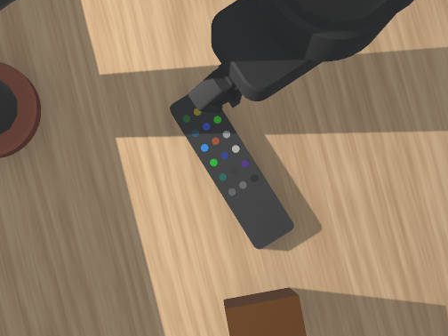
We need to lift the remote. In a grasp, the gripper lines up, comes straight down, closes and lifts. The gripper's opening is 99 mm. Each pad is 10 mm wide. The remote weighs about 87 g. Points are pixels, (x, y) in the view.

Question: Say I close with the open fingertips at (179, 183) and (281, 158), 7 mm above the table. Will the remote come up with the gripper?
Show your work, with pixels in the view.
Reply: Way in: clear.
The fingers overlap it by 10 mm from their tips.
Width at the pads: 45 mm
Once gripped, the pads press on it about 15° from head-on.
Weight: about 87 g
Center of mass: (231, 167), 3 mm horizontally from the middle of where it's gripped
The pads can hold that.
Answer: Yes.
